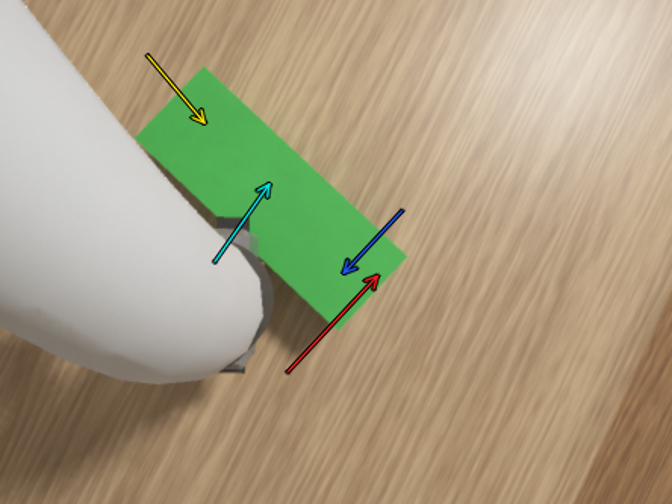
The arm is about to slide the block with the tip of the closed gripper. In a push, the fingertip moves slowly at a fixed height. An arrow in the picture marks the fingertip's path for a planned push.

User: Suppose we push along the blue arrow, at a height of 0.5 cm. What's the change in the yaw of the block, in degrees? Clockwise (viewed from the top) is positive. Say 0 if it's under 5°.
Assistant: 28
